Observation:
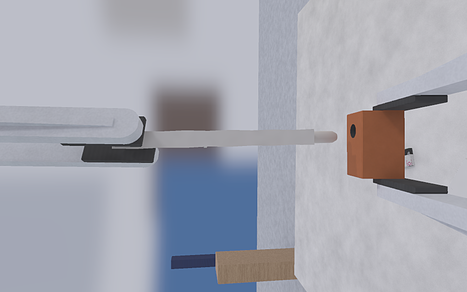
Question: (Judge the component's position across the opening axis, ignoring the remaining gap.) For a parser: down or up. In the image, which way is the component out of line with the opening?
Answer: down
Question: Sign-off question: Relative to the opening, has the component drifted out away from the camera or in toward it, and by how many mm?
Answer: Out away from the camera, 3 mm
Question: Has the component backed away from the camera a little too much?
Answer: Yes
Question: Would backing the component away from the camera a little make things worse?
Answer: Yes
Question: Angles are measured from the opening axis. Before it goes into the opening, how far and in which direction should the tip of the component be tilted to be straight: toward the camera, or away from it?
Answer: 12° toward the camera
